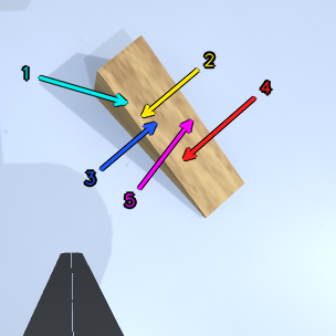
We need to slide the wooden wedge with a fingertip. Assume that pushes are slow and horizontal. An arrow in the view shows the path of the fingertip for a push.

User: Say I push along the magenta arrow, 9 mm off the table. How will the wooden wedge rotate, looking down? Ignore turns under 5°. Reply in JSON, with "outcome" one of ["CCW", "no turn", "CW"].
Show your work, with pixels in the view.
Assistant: The push goes from (139, 187) to (190, 121).
In the view, it goes mostly up.
The center of mass is at (155, 115).
The push's line passes right of the center of mass.
Pushing up, right of the center of mass, turns it counterclockwise.
Answer: {"outcome": "CCW"}
